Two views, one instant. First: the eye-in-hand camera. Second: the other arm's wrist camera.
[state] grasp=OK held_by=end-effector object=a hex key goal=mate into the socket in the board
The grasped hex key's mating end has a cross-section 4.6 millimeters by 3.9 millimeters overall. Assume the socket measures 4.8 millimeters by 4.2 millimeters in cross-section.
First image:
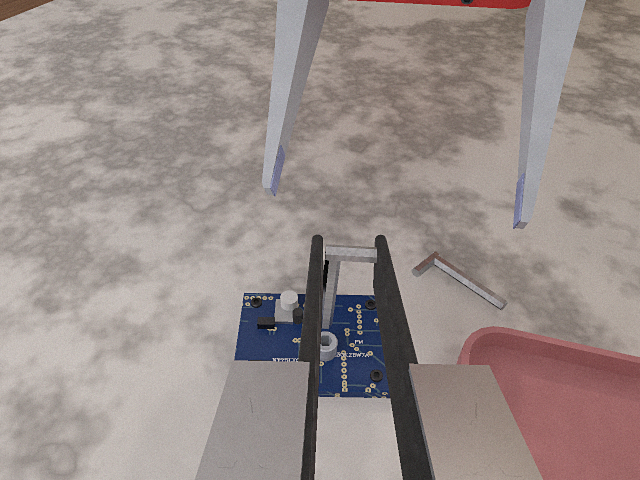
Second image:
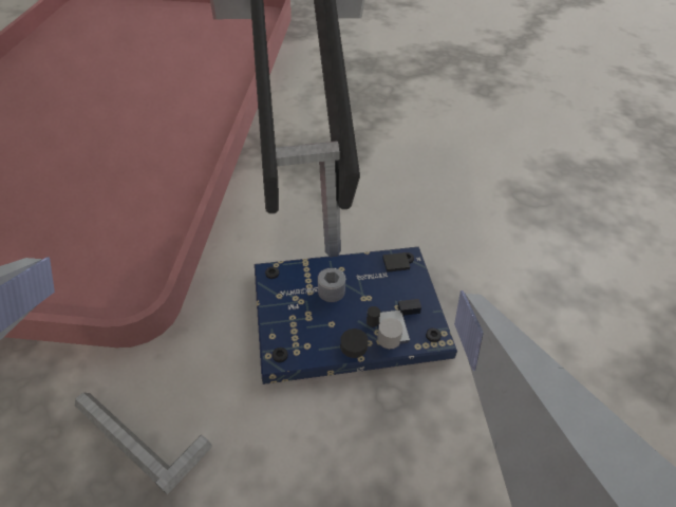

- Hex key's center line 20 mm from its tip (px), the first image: (329, 285)
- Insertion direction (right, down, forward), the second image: [-0.02, 0.66, 0.75]
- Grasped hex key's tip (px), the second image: (333, 252)
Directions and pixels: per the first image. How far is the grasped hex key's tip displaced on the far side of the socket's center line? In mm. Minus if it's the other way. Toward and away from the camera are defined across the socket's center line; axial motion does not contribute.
-0.5
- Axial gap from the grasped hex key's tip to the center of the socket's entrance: 10.4 mm
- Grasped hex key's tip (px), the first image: (325, 324)
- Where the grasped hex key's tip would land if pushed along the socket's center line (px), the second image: (332, 276)
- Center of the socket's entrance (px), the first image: (325, 340)
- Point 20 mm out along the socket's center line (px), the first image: (327, 305)
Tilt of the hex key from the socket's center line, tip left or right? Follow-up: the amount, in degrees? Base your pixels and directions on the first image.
2° left
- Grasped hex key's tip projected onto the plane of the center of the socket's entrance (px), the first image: (324, 341)
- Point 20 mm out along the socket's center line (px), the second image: (332, 228)
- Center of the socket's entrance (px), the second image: (331, 277)
